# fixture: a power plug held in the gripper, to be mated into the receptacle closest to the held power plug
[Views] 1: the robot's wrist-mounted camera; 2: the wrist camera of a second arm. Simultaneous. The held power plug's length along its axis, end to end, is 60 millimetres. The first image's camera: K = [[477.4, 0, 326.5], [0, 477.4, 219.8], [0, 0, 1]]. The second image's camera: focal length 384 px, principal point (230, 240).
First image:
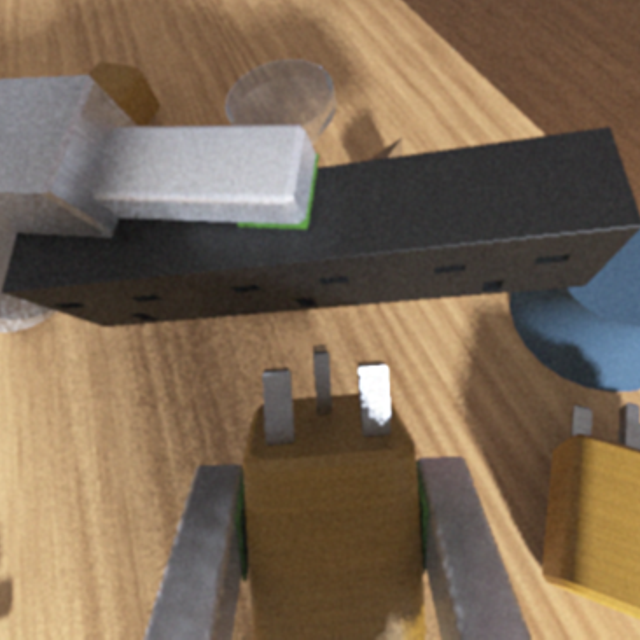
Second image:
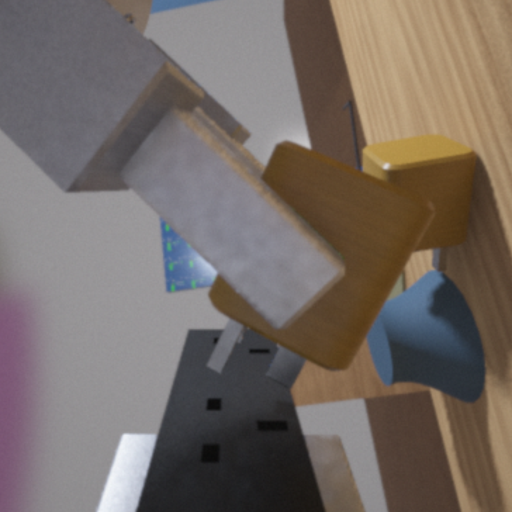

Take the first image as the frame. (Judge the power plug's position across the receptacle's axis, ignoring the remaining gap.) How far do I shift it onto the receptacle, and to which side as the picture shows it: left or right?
5 mm to the left

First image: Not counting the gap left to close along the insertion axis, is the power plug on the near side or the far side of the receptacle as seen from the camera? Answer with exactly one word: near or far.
far

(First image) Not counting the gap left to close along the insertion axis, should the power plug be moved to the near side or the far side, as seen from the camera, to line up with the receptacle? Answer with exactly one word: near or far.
near

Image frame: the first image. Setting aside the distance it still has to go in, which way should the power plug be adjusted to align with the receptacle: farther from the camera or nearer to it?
Nearer

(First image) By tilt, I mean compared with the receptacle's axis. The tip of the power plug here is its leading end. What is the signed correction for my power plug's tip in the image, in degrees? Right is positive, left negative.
2°

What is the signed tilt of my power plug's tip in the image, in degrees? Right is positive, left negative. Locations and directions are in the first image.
-2°

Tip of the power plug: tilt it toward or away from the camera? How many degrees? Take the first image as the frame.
Away, 24°
